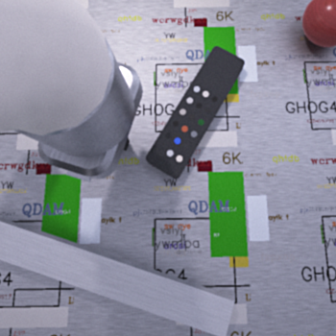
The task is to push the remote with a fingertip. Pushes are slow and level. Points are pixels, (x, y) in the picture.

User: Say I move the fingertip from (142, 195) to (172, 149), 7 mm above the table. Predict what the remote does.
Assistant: It slides along with almost no turn.
